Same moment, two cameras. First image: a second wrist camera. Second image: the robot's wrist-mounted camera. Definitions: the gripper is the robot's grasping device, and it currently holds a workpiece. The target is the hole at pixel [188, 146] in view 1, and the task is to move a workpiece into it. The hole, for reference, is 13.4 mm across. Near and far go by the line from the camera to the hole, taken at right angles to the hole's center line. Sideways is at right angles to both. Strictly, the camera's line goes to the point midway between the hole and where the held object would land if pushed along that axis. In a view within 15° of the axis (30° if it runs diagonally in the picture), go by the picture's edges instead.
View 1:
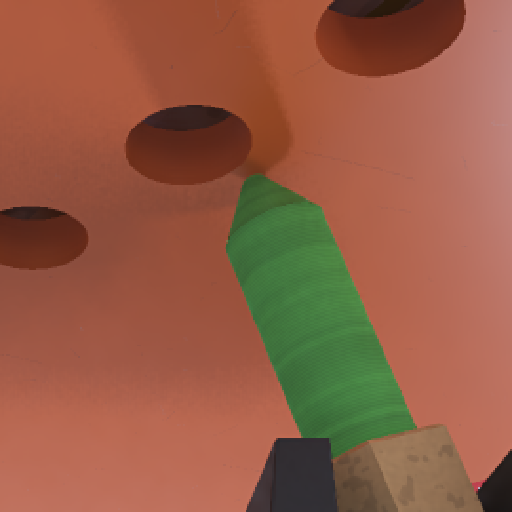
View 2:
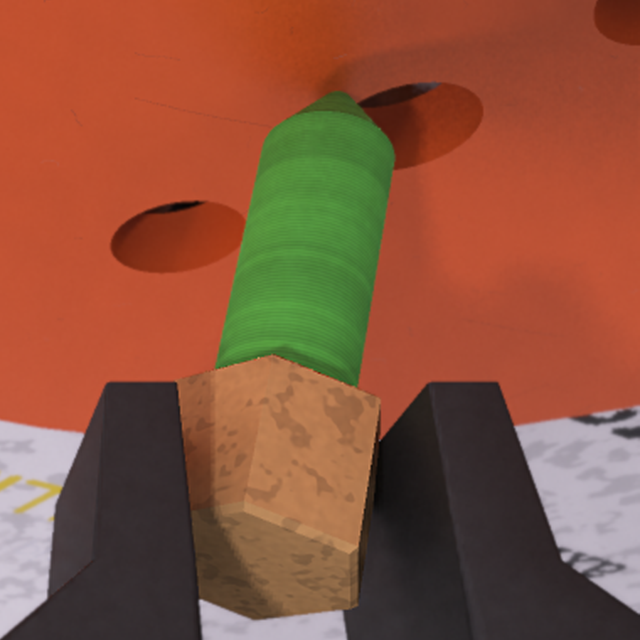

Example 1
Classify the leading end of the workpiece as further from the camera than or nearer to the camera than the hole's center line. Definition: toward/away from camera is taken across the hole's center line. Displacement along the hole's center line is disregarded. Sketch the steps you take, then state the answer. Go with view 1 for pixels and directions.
View 1: tip at (252, 180), hole at (188, 146)
View 2: tip at (337, 100), hole at (404, 128)
Let g be the gap along the axis, d the offset away from view 1's camera, and s the offset to the right in view 1
s ≈ 6.6 mm
In view 1 it looks 4.0 mm out along the axis: 0.8 g + 0.61 d - 0.02 s = 4.0
In view 2 it looks -3.8 mm out along the axis: 0.84 g - 0.53 d - 0.15 s = -3.8
Solving: g = 0.5 mm, d = 6.1 mm
Answer: Further

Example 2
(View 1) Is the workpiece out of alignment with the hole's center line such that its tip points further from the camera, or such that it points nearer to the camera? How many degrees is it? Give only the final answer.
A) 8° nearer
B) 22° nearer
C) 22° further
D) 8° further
A
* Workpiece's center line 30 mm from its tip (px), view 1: (356, 428)
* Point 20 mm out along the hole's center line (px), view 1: (194, 312)
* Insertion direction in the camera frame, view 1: [0.02, -0.92, 0.38]
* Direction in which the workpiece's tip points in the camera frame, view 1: [-0.30, -0.91, 0.29]
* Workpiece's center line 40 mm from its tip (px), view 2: (264, 487)
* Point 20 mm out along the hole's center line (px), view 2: (446, 323)
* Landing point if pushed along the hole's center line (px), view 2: (336, 95)
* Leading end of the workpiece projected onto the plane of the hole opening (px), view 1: (252, 176)

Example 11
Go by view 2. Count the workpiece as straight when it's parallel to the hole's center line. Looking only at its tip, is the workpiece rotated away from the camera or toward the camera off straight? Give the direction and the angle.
Away from the camera, 12°

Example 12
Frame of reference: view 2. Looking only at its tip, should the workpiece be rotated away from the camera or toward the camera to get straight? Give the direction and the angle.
Toward the camera, 12°

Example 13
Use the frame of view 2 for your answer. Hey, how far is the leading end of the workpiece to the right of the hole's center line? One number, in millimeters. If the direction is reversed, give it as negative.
-4.9
